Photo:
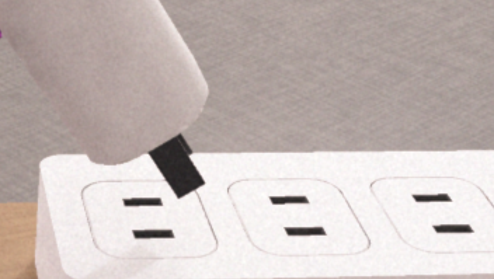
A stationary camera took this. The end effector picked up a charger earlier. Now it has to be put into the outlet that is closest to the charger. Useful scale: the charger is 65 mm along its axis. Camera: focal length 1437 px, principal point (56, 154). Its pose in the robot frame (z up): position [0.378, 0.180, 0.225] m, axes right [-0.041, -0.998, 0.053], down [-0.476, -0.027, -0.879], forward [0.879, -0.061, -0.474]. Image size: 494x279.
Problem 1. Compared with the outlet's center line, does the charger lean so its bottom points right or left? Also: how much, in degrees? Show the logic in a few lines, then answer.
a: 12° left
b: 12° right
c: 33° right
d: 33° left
Bottom at (185, 175)
30 mm back along its center line: (111, 61)
If it were straight, that would be at (201, 37)
The difference has a component of 86.4 px left
At about 5.28 px/mm, that's 86.4 / 5.28 = 16.4 mm
Its upper end leans asin(16.4 / 30) = 33° that way, so its bottom points right
Answer: c
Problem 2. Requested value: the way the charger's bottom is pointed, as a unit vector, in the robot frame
[0.03, -0.56, -0.83]
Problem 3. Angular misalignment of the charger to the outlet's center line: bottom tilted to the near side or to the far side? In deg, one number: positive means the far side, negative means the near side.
+8
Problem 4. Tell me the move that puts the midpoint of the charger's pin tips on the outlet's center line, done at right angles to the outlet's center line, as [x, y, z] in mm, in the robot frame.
[3.2, 6.3, 0.0]
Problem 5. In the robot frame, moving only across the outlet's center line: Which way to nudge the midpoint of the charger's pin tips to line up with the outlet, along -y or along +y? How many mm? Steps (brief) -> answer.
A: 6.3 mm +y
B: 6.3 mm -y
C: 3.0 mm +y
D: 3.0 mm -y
Move right ≈ -6.7 mm, along [-0.16, -0.99, 0.00]
Move to the far side ≈ 2.1 mm, along [0.99, -0.16, 0.00]
y: -6.7 × -0.99 + 2.1 × -0.16 = 6.3 mm
Answer: A
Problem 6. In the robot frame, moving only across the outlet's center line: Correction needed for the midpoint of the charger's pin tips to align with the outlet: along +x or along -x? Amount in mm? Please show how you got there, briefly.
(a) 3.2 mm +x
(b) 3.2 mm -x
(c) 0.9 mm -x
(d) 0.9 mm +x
Move right ≈ -6.7 mm, along [-0.16, -0.99, 0.00]
Move to the far side ≈ 2.1 mm, along [0.99, -0.16, 0.00]
x: -6.7 × -0.16 + 2.1 × 0.99 = 3.2 mm
Answer: a
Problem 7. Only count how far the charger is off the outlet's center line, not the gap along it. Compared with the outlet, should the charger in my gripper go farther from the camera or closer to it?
It should go farther from the camera.
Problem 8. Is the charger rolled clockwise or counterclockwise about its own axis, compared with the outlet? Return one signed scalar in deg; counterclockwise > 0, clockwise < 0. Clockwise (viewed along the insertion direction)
0
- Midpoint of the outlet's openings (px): (147, 217)
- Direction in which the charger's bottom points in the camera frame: [0.51, 0.73, 0.45]
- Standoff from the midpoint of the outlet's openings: 11.9 mm
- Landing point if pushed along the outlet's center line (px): (180, 226)
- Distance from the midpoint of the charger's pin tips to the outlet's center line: 7.1 mm
